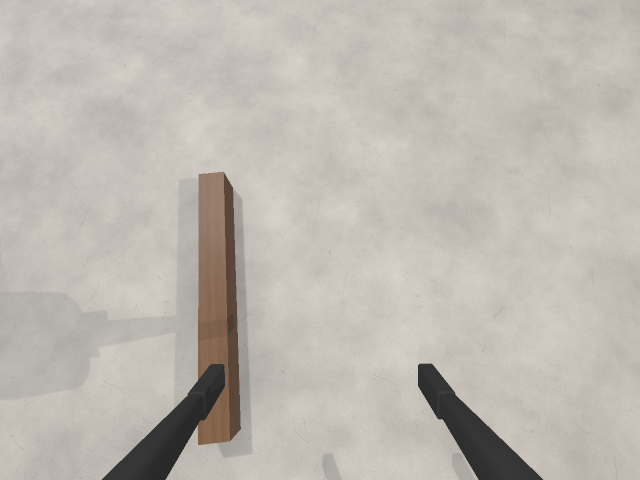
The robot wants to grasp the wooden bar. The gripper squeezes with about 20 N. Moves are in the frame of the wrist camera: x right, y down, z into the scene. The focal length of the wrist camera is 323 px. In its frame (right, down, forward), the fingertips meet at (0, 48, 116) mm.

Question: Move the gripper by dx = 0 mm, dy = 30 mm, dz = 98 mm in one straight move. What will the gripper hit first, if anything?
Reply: Nothing

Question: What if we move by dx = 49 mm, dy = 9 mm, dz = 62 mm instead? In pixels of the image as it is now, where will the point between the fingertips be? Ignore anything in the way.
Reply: (409, 343)

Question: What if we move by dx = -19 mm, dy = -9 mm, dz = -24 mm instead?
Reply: (255, 378)

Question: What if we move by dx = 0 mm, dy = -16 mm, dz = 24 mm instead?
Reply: (321, 315)

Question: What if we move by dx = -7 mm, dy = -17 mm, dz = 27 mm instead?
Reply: (304, 311)
